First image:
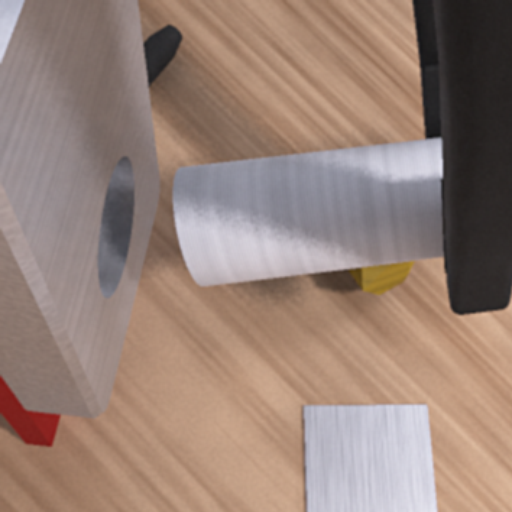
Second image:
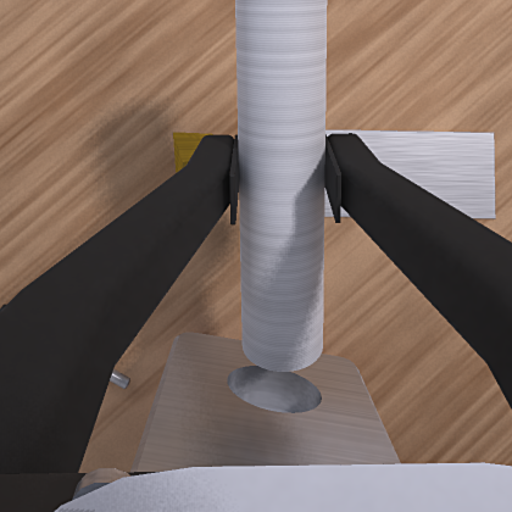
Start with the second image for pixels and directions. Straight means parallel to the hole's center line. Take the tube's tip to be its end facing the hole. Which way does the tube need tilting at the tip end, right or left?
Left
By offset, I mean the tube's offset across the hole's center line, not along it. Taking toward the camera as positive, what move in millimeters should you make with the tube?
-4.7 mm
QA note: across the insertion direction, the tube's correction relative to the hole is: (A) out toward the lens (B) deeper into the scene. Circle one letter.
B
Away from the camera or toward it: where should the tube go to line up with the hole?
Away from it
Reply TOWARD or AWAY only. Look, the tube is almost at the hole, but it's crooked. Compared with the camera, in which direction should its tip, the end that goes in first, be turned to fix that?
TOWARD
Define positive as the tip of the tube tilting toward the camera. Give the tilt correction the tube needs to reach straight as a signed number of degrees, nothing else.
17
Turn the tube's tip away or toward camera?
toward
